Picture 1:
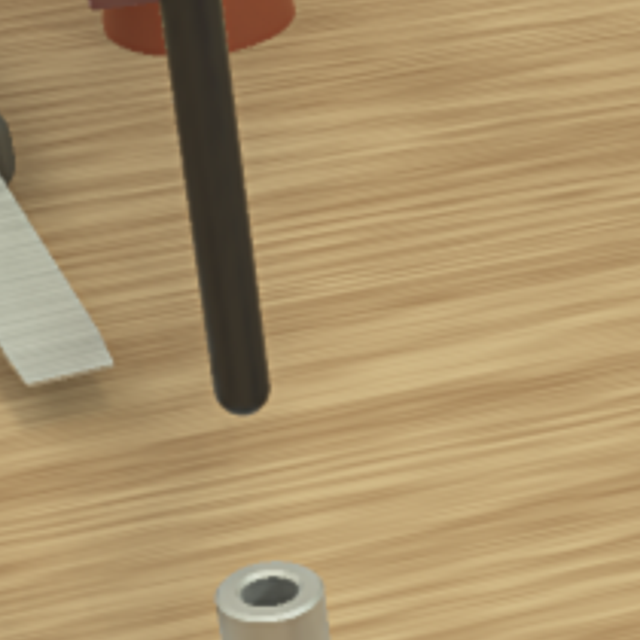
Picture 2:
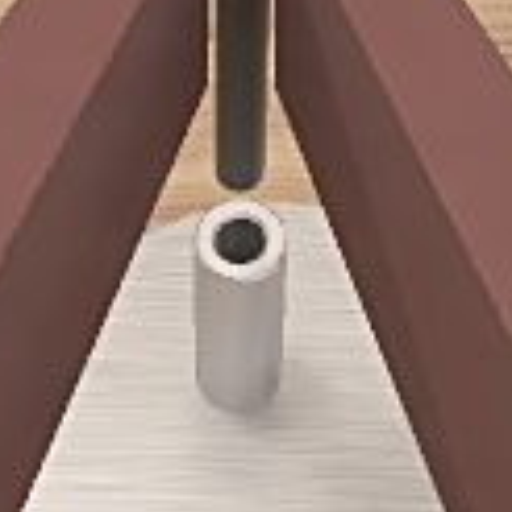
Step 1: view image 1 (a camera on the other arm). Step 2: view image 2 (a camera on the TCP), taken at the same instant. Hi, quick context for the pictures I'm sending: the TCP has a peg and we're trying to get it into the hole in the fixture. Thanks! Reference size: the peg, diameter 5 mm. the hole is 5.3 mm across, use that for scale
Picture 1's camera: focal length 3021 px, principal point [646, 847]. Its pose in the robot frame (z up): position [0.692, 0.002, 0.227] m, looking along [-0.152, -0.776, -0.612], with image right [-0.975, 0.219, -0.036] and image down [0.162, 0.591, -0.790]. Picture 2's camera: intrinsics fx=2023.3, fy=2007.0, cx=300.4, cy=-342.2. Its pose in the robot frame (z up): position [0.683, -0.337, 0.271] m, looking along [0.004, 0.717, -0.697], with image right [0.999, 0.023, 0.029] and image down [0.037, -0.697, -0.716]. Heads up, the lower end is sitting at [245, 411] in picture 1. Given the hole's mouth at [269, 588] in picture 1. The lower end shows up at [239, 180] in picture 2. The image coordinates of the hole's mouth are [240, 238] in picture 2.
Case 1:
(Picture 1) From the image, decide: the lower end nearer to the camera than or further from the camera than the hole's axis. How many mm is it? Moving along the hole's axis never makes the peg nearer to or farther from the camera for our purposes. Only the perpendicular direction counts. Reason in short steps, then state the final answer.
Picture 1: lower end at [245, 411], hole at [269, 588]
Picture 2: lower end at [239, 180], hole at [240, 238]
Let g be the gap along the axis, d the offset away from picture 1's camera, and s the offset to the right in picture 1
s ≈ 0.0 mm
In picture 1 it looks 15.4 mm out along the axis: 0.85 g + 0.53 d = 15.4
In picture 2 it looks 5.5 mm out along the axis: 0.49 g - 0.87 d + 0.07 s = 5.5
Solving: g = 16.3 mm, d = 2.9 mm
Answer: further, 2.9 mm
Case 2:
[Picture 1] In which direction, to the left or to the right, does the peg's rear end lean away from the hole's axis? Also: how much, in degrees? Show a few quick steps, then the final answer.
Lower end at [245, 411]
30 mm back along its center line: [201, 86]
If it were straight, that would be at [201, 86]
The difference has a component of 0.0 px to the left
At about 12.45 px/mm, that's 0.0 / 12.45 = 0.0 mm
Its rear end leans asin(0.0 / 30) = 0° that way
Answer: 0°
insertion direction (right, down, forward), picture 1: [0.04, 0.79, 0.61]
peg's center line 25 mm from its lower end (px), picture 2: [241, 29]
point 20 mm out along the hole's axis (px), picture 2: [242, 132]
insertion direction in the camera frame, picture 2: [-0.03, 0.72, 0.70]
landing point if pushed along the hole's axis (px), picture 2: [238, 264]
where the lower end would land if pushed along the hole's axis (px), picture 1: [266, 570]
